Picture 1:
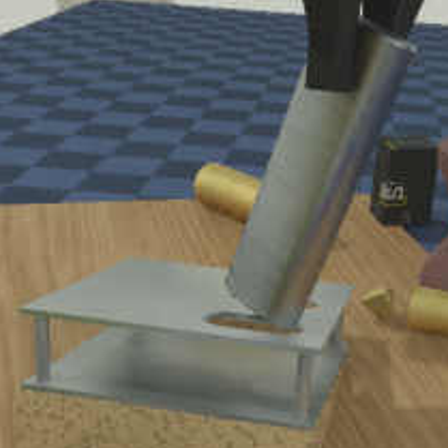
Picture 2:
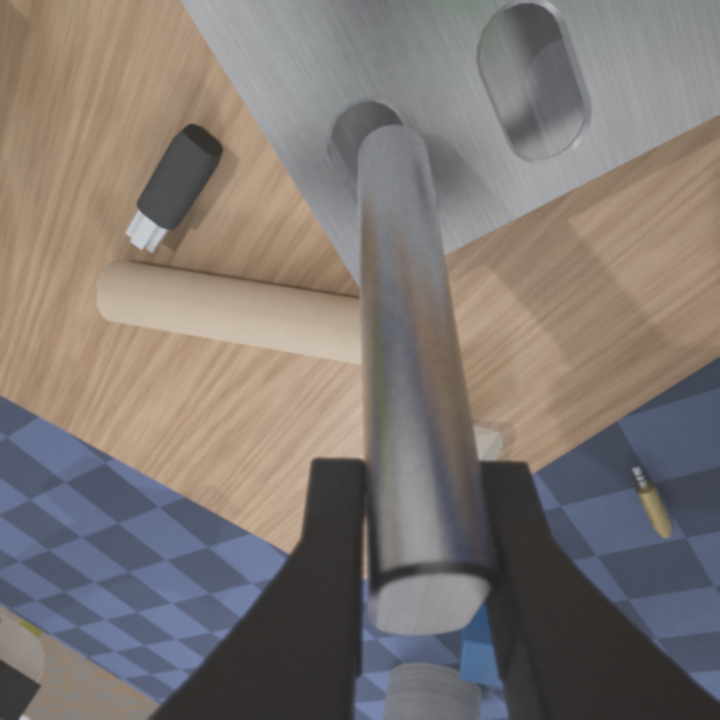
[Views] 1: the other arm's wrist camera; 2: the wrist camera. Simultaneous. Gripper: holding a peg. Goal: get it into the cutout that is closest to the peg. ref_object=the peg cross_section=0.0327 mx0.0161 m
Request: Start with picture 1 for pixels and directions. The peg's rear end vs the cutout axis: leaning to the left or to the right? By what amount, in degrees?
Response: Right, 16°
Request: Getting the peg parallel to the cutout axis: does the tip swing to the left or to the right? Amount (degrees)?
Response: Right, 16°
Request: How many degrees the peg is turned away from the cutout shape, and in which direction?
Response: 30° clockwise
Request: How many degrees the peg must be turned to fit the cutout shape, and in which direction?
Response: 30° counterclockwise
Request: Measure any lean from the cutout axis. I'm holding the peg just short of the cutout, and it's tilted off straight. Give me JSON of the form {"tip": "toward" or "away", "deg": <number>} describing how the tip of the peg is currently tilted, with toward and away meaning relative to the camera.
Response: {"tip": "away", "deg": 12}
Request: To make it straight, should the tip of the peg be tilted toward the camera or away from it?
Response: The tip should be tilted 12° toward the camera.
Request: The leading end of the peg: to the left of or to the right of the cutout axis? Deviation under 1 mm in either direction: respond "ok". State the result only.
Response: Right
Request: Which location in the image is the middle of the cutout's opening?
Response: (253, 322)
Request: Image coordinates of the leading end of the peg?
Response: (260, 304)
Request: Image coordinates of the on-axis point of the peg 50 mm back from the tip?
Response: (312, 174)
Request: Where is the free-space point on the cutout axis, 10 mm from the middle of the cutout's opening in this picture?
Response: (255, 295)
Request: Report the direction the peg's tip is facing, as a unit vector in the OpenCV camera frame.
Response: [-0.37, 0.79, 0.49]
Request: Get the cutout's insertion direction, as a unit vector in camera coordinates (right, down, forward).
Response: [-0.09, 0.94, 0.34]
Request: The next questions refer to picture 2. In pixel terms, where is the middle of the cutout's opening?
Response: (384, 173)
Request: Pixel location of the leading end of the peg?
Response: (390, 185)
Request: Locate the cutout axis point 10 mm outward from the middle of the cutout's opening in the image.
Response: (386, 183)
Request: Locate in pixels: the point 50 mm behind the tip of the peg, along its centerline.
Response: (404, 342)
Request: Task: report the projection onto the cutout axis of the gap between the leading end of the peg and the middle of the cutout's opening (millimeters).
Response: 7 mm
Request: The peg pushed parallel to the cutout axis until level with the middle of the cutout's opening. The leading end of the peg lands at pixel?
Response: (389, 178)
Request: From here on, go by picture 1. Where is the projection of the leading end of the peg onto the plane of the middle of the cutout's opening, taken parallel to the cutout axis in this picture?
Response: (258, 323)
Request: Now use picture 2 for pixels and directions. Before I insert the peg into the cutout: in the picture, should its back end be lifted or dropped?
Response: Lifted
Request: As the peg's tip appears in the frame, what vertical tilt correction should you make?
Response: Tip tilted down
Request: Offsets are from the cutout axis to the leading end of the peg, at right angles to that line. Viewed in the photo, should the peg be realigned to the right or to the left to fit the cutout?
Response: Left
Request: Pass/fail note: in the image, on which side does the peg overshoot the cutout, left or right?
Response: Right
